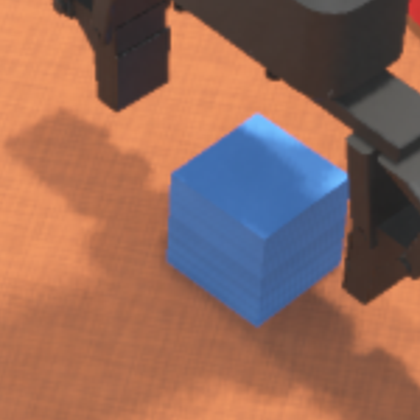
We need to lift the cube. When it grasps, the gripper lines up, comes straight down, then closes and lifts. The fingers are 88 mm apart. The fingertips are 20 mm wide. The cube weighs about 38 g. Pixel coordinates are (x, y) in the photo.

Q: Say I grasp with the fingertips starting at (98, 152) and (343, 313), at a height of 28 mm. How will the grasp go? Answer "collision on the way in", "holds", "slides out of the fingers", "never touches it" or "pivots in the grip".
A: holds
